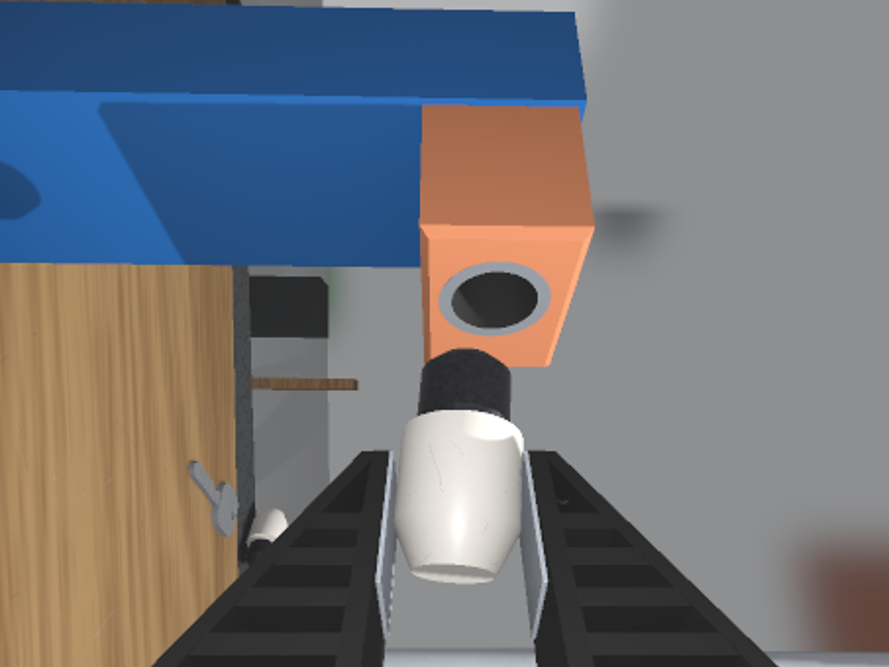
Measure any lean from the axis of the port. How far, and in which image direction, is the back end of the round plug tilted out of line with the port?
4° to the left
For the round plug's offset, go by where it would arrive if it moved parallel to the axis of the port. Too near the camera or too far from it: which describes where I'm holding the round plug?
Too near the camera.
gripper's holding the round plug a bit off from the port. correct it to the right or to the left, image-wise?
to the right
